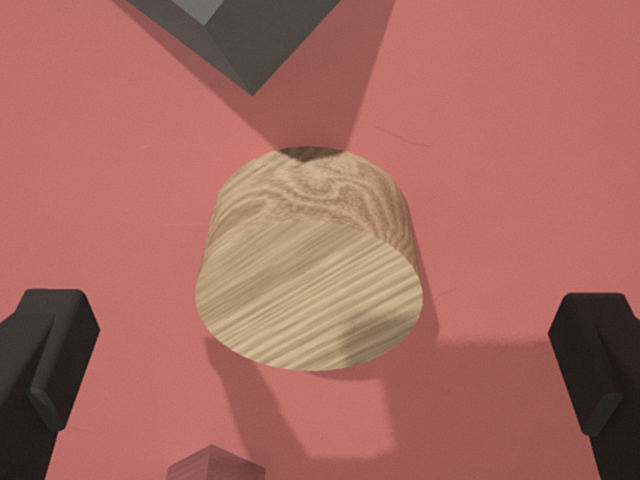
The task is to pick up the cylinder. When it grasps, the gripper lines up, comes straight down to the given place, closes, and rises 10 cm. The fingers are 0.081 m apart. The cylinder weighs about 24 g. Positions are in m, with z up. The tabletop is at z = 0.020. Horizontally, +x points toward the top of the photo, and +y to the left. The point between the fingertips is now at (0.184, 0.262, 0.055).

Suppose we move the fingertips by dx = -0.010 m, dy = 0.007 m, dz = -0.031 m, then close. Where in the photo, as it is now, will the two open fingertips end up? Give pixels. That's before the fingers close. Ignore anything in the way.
(113, 231) and (469, 233)

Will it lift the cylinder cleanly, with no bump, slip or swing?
Yes.

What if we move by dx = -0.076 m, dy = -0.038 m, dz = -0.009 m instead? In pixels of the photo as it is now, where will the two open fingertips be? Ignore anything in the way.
(313, 462) and (606, 465)

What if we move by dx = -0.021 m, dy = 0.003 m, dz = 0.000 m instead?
(105, 377) and (508, 380)
